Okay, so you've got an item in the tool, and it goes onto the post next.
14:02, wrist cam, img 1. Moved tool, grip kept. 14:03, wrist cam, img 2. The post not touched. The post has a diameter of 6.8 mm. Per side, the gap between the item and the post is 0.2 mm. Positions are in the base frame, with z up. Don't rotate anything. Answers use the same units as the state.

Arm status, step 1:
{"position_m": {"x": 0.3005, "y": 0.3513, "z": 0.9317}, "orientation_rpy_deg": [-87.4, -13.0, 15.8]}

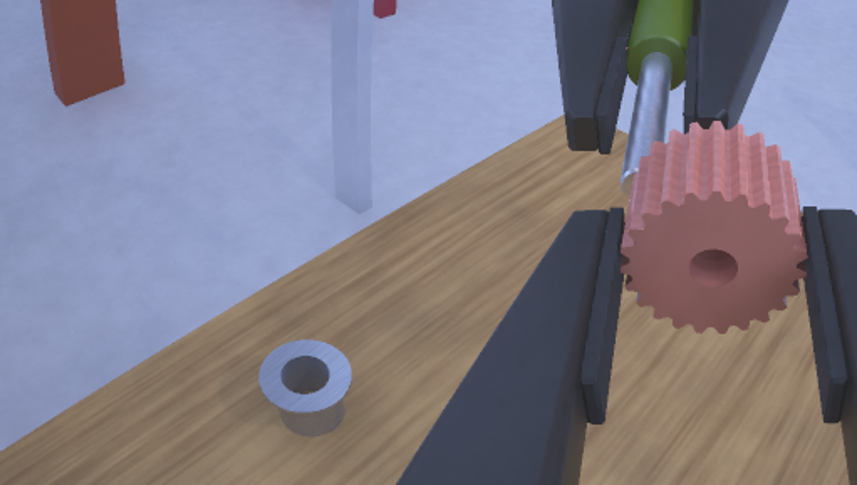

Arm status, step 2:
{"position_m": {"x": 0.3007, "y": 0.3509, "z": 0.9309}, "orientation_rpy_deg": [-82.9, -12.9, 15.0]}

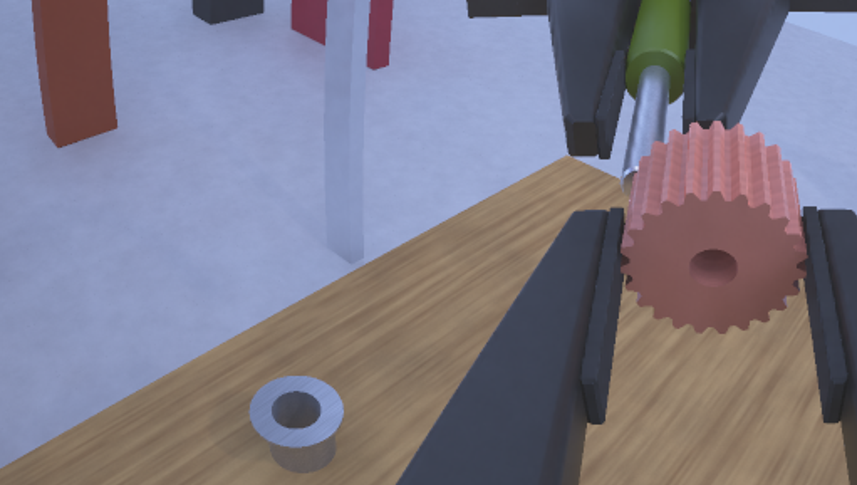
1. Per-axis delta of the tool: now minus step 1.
{"x": 0.0002, "y": -0.0004, "z": -0.0008}
